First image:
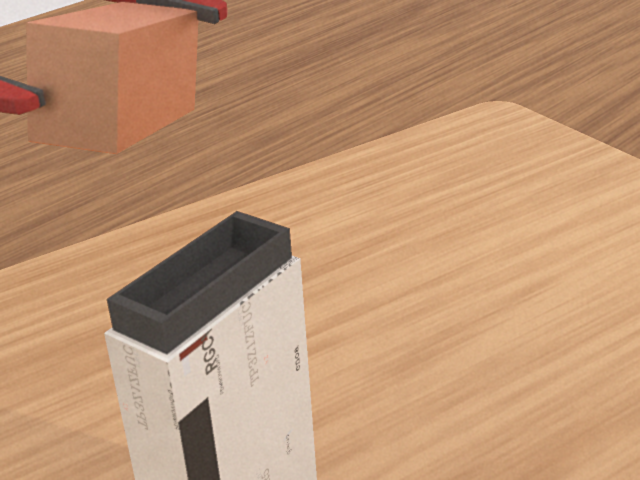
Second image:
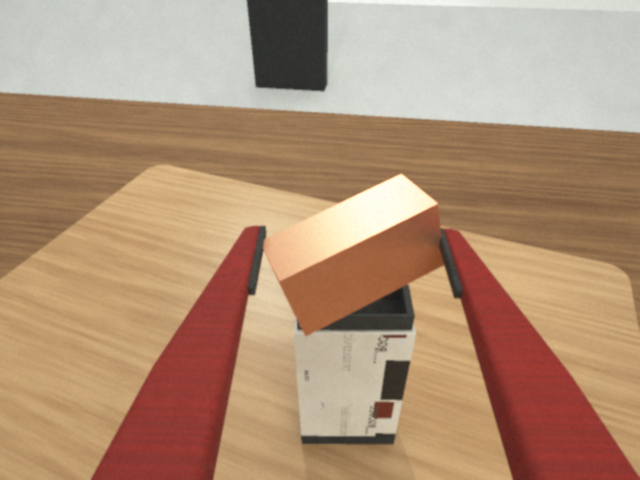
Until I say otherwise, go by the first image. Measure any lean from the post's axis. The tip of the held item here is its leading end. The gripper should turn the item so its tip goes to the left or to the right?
So the tip goes to the right.
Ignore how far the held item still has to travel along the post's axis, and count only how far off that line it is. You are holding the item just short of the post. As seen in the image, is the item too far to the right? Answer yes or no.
No
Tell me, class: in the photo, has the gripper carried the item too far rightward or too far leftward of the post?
It has carried it too far leftward.
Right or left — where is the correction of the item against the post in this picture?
Right
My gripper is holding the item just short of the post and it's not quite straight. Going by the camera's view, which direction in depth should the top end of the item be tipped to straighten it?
Toward the camera
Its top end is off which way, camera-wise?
Away from the camera.
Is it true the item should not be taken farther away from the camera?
Yes
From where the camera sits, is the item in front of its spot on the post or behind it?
behind
